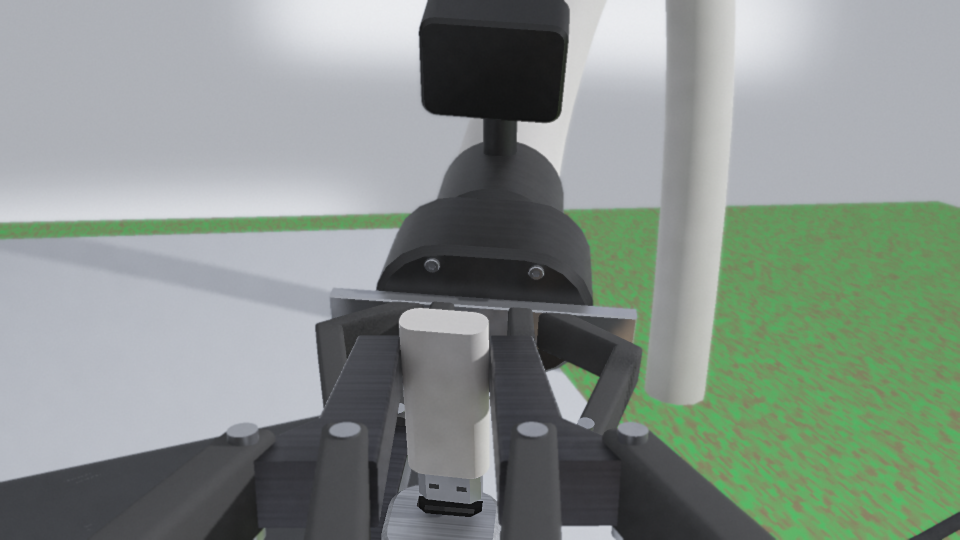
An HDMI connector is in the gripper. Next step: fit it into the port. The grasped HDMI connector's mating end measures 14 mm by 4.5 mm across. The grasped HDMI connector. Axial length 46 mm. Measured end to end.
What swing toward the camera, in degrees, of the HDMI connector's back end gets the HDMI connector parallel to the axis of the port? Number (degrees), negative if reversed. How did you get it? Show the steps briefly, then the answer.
If it were straight, the HDMI connector would be seen about 46° from end-on
It's seen about 46° from end-on
Its back end leans 46 - 46 = 0°
Final answer: 0

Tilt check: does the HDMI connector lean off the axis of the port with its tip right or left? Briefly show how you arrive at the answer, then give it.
Tip at (450, 495)
30 mm back along its center line: (446, 386)
If it were straight, that would be at (452, 386)
The difference has a component of 5.9 px left
At about 4.87 px/mm, that's 5.9 / 4.87 = 1.2 mm
Its back end leans asin(1.2 / 30) = 2° that way, so its tip points right
Final answer: Right
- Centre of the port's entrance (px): (449, 506)
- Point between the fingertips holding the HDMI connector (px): (445, 360)
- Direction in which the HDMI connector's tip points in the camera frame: [0.01, 0.88, 0.48]
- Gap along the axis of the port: 3.4 mm
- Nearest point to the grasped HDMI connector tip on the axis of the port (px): (449, 495)
